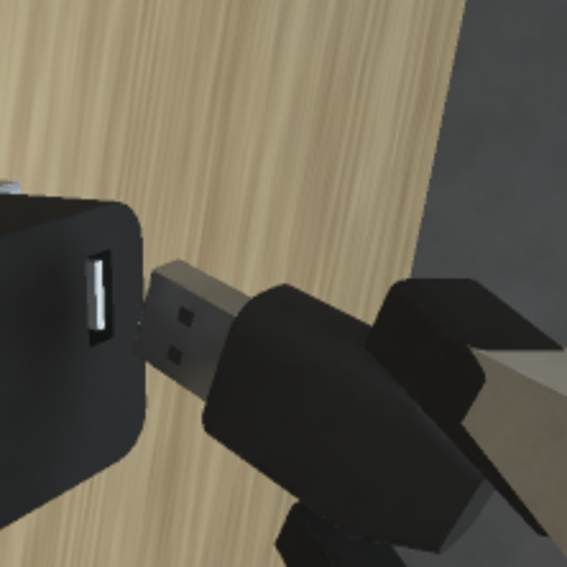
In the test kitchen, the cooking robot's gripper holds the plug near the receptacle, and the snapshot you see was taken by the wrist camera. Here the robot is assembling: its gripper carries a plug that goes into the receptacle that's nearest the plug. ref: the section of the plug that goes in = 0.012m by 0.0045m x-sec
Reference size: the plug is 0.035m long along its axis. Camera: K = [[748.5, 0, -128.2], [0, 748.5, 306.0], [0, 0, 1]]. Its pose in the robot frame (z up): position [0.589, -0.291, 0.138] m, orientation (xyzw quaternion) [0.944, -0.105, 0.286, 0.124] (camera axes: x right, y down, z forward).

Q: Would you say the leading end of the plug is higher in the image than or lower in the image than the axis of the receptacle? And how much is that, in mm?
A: 0.4 mm higher
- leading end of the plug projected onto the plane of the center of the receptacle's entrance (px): (78,291)
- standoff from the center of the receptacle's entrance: 11.4 mm

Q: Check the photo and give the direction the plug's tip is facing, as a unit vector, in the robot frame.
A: [0.08, 0.30, -0.95]
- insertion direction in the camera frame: [-0.57, -0.17, 0.81]

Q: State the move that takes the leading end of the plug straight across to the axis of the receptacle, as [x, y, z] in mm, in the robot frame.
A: [4.2, -2.2, 0.0]

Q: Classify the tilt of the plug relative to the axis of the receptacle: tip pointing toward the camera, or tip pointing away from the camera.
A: toward

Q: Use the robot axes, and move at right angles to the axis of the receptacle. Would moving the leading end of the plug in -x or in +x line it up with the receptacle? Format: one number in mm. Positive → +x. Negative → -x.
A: 4.2

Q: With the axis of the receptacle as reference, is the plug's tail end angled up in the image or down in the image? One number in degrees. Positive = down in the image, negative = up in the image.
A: 18

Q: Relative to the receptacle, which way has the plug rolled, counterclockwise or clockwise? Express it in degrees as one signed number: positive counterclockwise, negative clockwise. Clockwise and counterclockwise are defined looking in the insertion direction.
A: 3
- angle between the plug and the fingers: 31 degrees

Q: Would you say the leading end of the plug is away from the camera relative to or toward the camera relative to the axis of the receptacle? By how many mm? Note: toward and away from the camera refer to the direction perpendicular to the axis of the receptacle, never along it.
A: 4.8 mm toward

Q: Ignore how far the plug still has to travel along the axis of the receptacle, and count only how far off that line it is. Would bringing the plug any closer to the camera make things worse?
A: Yes

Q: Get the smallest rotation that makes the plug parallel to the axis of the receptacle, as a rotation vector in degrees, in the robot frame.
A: [-18, 5, 0]
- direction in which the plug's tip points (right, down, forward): [-0.51, -0.48, 0.72]
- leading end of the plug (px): (154,306)
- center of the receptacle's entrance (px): (100,298)
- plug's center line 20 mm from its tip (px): (312,402)
